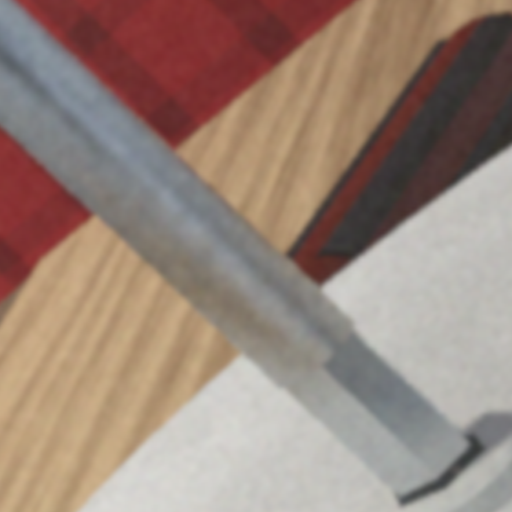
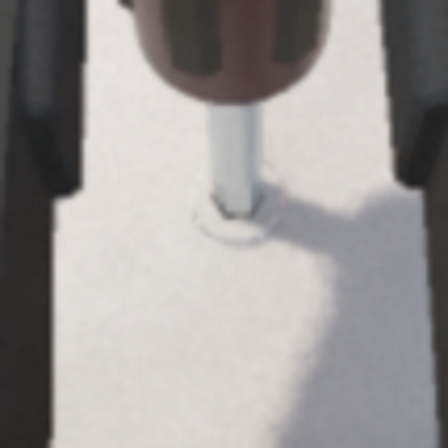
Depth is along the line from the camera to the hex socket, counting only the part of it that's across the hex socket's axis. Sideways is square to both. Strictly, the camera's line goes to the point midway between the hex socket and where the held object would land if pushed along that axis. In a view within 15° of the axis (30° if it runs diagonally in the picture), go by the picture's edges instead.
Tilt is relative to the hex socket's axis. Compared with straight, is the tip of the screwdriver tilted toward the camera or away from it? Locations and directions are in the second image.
The tip is tilted 3° toward the camera.

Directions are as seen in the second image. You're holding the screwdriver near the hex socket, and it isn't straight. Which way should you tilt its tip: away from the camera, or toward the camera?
away
